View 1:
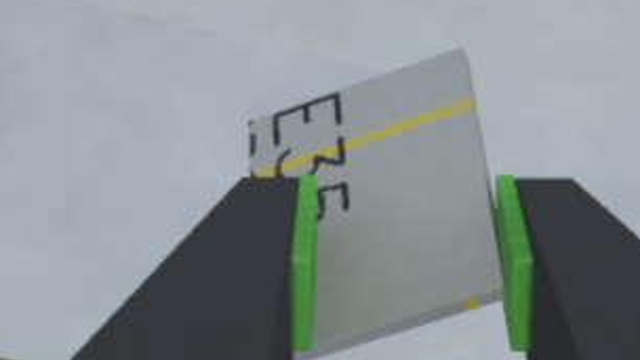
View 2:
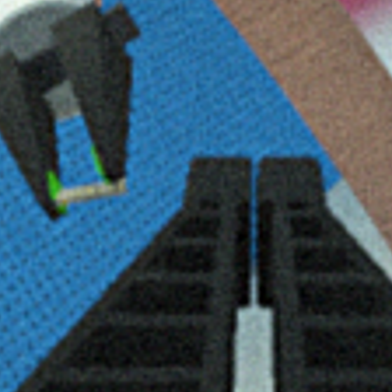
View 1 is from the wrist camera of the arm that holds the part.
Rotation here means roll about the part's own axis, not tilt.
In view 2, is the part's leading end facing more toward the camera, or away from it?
Toward
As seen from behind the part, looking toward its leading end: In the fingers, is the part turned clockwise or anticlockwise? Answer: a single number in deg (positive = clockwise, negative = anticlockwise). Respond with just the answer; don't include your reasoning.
-22
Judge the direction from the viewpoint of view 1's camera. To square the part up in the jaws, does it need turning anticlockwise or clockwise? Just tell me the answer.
Clockwise
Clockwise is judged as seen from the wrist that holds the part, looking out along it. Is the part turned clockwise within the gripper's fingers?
No
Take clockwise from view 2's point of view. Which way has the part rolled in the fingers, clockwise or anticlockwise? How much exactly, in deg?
Clockwise, 22°
